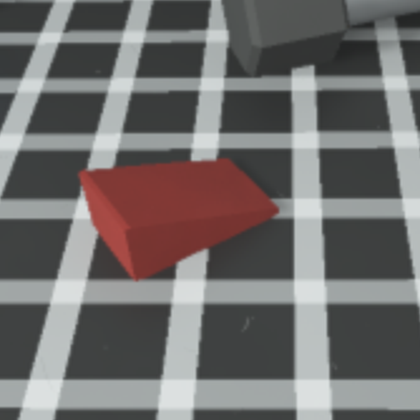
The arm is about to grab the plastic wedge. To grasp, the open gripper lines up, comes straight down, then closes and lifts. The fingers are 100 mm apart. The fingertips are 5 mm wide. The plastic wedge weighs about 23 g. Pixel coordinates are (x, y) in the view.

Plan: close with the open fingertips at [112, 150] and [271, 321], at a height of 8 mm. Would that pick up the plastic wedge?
Yes
